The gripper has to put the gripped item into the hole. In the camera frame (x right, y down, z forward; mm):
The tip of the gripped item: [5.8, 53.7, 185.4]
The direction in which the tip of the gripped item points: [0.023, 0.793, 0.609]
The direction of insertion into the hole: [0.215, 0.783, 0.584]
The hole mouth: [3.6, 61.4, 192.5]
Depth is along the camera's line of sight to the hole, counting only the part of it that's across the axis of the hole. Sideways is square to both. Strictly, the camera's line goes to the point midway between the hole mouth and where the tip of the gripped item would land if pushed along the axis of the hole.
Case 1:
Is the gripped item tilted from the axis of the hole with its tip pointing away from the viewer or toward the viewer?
Away

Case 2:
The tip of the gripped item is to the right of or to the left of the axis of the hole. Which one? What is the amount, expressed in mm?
4 mm right

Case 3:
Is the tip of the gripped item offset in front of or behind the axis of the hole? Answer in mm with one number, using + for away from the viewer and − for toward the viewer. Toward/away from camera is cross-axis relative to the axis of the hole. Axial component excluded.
-2

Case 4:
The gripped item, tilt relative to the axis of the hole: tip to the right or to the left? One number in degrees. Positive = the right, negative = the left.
-11
